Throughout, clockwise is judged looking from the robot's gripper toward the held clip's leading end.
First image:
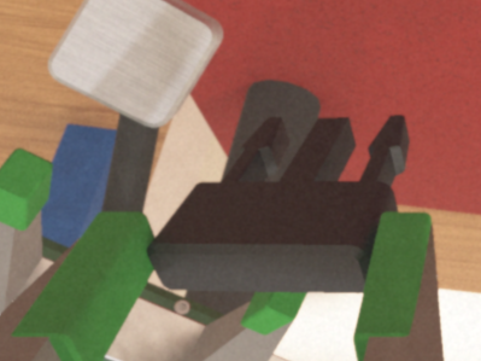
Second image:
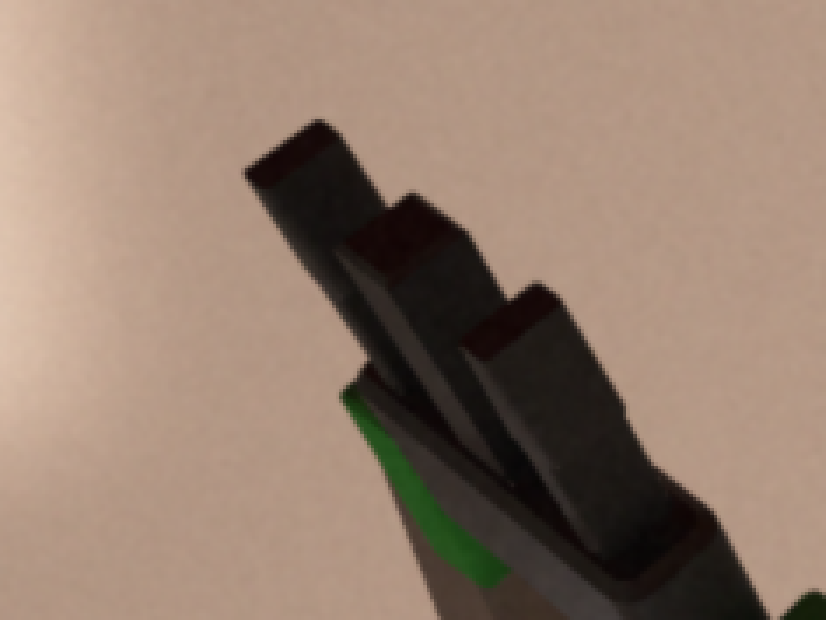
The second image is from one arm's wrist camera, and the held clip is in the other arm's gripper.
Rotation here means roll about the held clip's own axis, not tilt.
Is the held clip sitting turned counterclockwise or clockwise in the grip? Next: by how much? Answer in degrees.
5° counterclockwise

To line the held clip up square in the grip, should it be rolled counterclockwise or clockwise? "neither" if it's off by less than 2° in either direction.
clockwise
